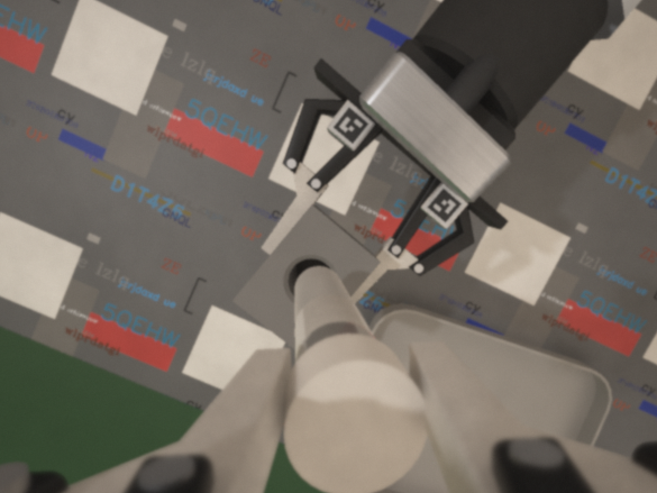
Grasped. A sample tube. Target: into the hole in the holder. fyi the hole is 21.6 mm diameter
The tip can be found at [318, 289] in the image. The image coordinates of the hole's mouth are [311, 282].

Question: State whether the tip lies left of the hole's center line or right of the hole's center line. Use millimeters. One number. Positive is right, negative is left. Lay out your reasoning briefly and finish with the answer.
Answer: Tip at [318, 289], hole at [311, 282]
Gap along the axis ≈ 25.7 mm
Pushed straight in, it lands at [320, 278]
Its miss has a component of 9.4 px right
Scale that way ≈ 2.17 px/mm
Offset = 9.4 / 2.17 = 4.3 mm
Answer: 4.3

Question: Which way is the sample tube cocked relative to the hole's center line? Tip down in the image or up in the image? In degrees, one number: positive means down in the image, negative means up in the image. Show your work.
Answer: Tip at [318, 289]
50 mm back along its center line: [329, 326]
If it were straight, that would be at [312, 322]
The difference has a component of 4.5 px down in the image
At about 3.46 px/mm, that's 4.5 / 3.46 = 1.3 mm
Its rear end leans asin(1.3 / 50) = 1° that way, so its tip points up in the image
Answer: -1

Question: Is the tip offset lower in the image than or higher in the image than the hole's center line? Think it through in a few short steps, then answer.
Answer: Tip at [318, 289], hole at [311, 282]
Gap along the axis ≈ 25.7 mm
Pushed straight in, it lands at [320, 278]
Its miss has a component of 3.4 px up in the image
Scale that way ≈ 2.13 px/mm
Offset = 3.4 / 2.13 = 1.6 mm
Answer: higher

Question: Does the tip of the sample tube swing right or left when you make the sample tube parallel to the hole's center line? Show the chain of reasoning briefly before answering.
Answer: Tip at [318, 289]
50 mm back along its center line: [329, 326]
If it were straight, that would be at [312, 322]
The difference has a component of 17.0 px right
At about 3.56 px/mm, that's 17.0 / 3.56 = 4.8 mm
Its rear end leans asin(4.8 / 50) = 6° that way, so its tip points left
Answer: right
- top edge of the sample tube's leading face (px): [318, 268]
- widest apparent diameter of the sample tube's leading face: 43 px
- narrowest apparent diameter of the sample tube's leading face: 41 px
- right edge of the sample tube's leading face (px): [339, 288]
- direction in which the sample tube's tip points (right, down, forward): [-0.15, -0.15, 0.98]
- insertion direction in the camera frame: [-0.05, -0.12, 0.99]
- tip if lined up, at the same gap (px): [307, 293]
